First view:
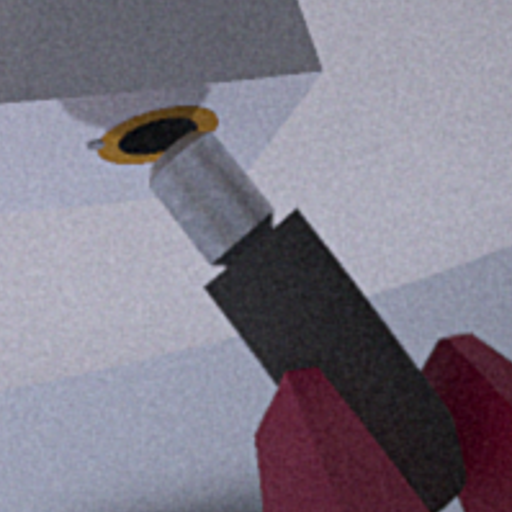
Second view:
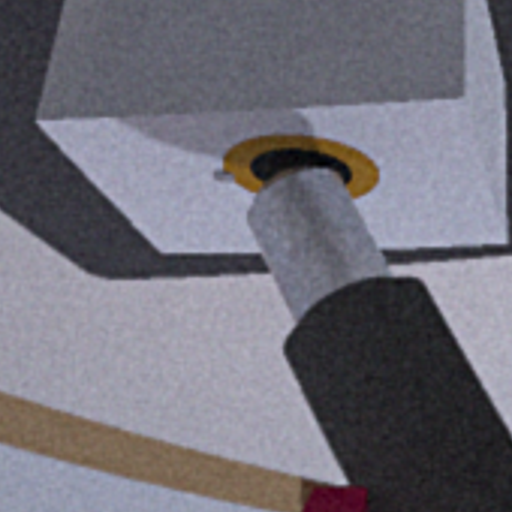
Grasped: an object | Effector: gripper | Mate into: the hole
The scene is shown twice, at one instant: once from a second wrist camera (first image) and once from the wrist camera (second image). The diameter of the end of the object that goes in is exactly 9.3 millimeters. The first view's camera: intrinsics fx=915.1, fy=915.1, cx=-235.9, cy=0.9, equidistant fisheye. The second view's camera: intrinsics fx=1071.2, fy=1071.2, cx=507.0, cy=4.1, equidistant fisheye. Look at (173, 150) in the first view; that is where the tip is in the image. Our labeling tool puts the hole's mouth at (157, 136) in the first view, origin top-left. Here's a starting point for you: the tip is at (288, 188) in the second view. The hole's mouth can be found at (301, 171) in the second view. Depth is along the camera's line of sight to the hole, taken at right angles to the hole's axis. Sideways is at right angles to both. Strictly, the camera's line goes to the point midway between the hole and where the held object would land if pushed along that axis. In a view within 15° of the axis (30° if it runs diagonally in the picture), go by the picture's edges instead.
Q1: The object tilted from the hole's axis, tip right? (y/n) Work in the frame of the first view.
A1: no

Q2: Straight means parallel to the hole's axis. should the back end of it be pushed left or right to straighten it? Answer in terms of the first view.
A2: left

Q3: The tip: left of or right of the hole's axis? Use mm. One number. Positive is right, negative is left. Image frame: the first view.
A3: 1

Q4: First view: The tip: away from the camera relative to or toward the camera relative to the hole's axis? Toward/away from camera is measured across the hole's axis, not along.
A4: toward

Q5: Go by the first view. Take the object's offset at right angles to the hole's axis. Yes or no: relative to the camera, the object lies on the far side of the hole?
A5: No
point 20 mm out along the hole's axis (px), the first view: (192, 302)
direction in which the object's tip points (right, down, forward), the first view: [-0.49, -0.70, 0.52]
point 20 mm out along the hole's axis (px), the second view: (284, 378)
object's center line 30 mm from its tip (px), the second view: (445, 487)
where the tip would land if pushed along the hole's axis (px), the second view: (291, 154)
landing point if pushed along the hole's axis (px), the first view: (166, 122)

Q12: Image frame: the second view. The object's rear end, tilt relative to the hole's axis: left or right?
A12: right

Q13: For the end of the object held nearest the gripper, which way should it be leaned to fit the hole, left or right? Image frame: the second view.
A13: left
